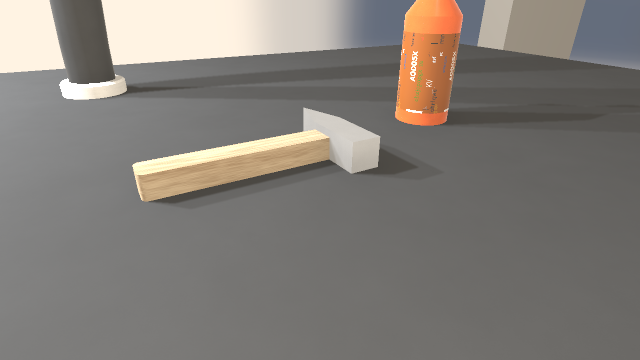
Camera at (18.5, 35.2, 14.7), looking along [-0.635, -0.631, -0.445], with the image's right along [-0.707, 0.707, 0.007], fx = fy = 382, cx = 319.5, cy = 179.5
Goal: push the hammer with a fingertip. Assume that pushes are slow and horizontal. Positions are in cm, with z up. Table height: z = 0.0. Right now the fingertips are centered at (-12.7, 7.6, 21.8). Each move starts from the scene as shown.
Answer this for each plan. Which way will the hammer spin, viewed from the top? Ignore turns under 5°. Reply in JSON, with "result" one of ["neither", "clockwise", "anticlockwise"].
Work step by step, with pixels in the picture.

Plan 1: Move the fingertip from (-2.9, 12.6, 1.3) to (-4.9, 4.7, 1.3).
Center of mass: (329, 140)
Path: (309, 159) to (271, 132)
Looking along the push, its line passes 3.7 cm left of the center of mass.
Pushing on the left turns it clockwise.
Answer: {"result": "clockwise"}

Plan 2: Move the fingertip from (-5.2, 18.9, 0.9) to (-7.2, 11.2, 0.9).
Center of mass: (329, 140)
Path: (382, 177) to (331, 146)
Looking along the push, its line passes 0.1 cm right of the center of mass.
That leaves almost no lever to turn it.
Answer: {"result": "neither"}

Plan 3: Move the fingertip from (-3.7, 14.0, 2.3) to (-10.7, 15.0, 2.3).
Center of mass: (329, 140)
Path: (326, 150) to (384, 134)
Looking along the push, its line passes 3.5 cm right of the center of mass.
Pushing on the right turns it counterclockwise.
Answer: {"result": "anticlockwise"}

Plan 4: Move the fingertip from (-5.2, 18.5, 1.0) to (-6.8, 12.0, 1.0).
Center of mass: (329, 140)
Path: (378, 174) to (335, 148)
The line of the push goes through the center of mass.
That leaves almost no lever to turn it.
Answer: {"result": "neither"}
